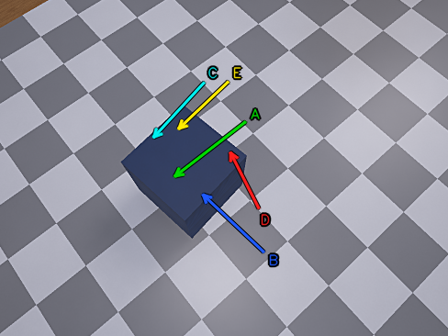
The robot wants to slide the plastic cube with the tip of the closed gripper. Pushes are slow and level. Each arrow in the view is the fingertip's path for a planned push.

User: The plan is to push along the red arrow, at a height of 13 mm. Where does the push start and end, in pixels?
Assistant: From (258, 208) to (230, 152)

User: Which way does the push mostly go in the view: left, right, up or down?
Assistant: up

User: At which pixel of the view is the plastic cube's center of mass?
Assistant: (187, 174)

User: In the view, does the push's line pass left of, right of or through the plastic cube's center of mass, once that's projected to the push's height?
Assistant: Right of it

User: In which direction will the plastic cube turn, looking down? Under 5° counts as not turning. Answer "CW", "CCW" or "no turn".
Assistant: CCW
